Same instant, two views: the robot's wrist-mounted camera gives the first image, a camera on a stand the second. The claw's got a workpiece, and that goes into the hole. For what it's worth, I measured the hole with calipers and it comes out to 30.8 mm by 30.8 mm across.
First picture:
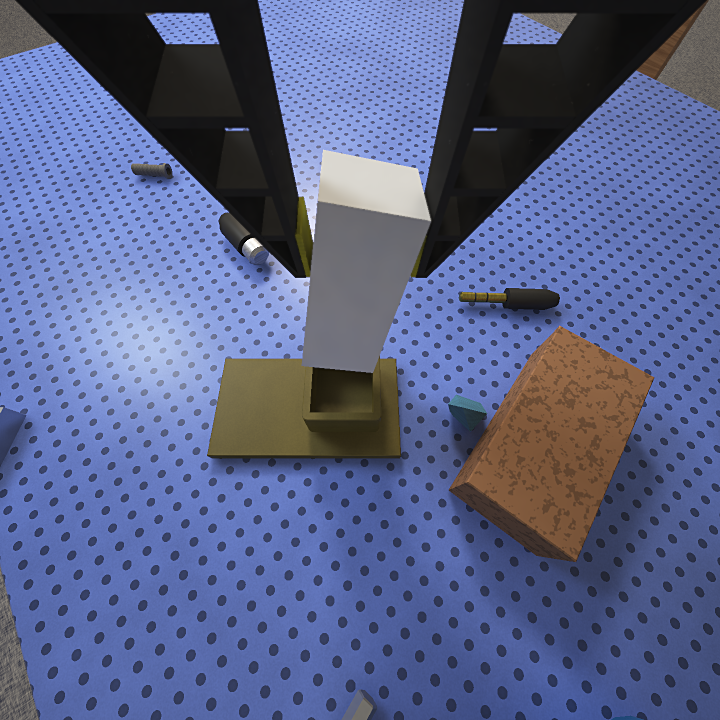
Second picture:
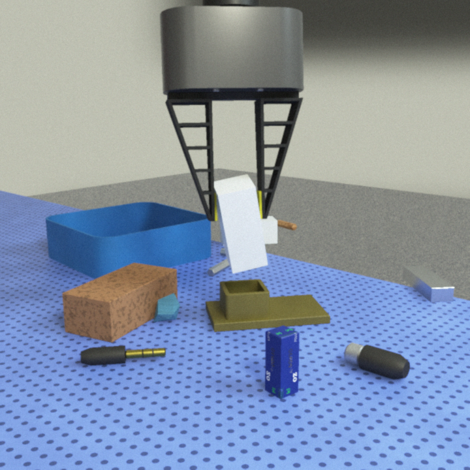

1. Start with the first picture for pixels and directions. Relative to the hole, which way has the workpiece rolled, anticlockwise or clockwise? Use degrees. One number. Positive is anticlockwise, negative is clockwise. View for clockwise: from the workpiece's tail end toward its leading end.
0
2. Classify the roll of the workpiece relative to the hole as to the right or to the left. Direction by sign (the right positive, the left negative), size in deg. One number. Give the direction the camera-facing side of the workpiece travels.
0
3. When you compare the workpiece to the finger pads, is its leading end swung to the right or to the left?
left
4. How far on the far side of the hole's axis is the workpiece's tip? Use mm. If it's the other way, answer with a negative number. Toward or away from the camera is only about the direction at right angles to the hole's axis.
9
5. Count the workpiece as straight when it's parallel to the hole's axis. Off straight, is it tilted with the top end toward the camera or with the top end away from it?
Top away
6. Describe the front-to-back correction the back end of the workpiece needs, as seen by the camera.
Leaning toward the camera
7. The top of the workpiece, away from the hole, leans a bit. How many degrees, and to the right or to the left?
12° to the right
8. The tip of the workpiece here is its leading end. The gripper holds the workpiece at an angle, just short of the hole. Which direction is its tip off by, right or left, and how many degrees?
Left, 12 degrees
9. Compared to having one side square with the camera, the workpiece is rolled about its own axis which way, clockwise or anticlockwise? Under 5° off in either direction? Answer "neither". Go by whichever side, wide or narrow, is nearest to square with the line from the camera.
anticlockwise
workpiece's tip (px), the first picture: [338, 342]
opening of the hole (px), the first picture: [342, 382]
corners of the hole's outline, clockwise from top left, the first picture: [313, 355], [372, 355], [373, 412], [309, 412]
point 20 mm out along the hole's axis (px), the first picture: [340, 366]
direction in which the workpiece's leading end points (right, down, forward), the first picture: [-0.19, 0.59, 0.78]
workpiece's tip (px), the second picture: [246, 261]
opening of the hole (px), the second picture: [243, 286]
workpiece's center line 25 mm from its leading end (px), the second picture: [242, 235]
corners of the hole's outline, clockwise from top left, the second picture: [223, 282], [257, 280], [265, 291], [229, 293]
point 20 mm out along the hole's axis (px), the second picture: [243, 264]
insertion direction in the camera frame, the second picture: [0.01, 0.97, 0.24]
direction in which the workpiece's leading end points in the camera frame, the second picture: [0.16, 0.88, 0.45]
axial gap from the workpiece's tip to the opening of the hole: 26 mm
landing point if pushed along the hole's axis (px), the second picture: [246, 289]
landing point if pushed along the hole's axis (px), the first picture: [341, 366]
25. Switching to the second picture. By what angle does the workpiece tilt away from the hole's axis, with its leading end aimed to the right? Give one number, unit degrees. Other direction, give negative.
9
